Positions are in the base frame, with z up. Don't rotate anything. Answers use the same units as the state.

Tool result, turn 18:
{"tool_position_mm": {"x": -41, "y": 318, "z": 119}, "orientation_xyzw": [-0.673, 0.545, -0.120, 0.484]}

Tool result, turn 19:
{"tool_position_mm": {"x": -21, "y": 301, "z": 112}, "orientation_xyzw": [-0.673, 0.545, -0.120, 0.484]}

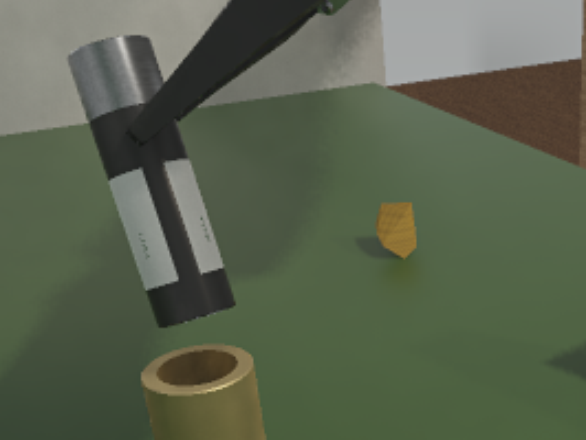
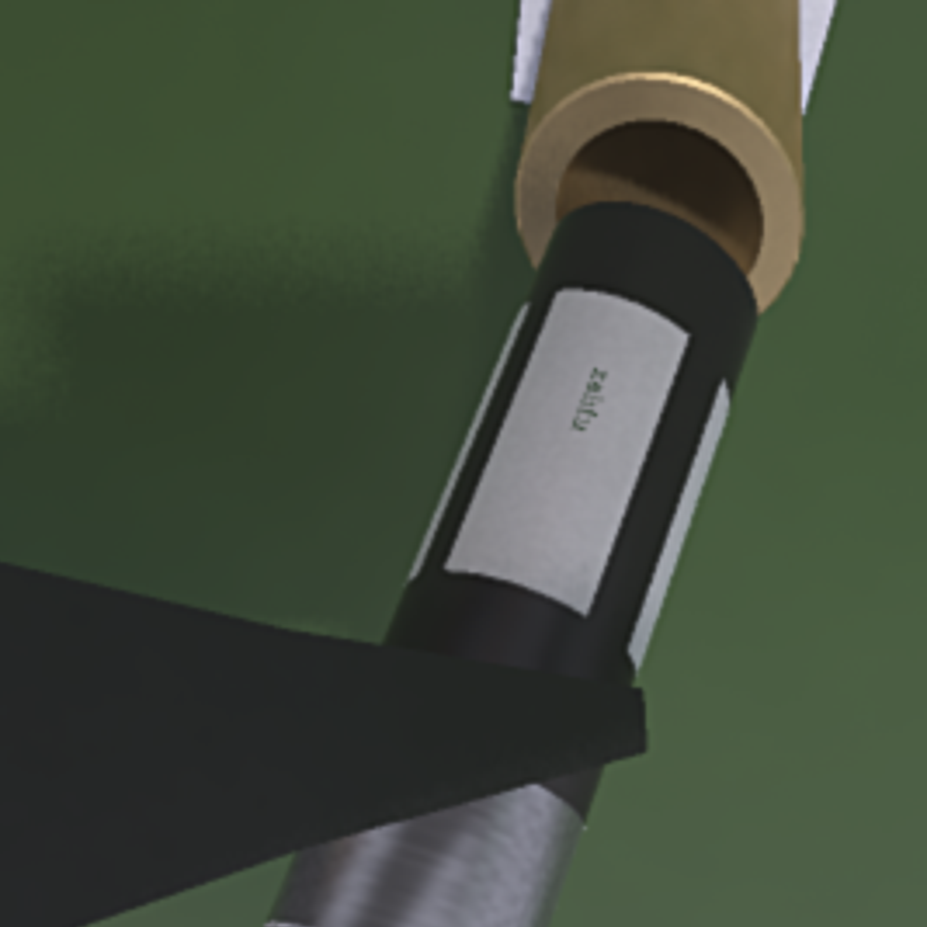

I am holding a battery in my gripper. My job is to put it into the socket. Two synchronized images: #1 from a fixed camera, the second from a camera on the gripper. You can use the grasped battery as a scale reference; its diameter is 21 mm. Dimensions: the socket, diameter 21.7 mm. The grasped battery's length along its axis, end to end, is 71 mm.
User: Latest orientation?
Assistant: [-0.673, 0.545, -0.120, 0.484]

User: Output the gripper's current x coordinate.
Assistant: -21

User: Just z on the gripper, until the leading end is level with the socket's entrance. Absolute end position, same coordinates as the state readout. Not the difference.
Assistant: {"x": -21, "y": 301, "z": 97}

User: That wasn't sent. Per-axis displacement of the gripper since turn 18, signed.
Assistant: {"x": 20, "y": -17, "z": -7}

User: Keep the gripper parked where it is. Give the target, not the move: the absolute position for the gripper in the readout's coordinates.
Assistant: {"x": -21, "y": 301, "z": 112}
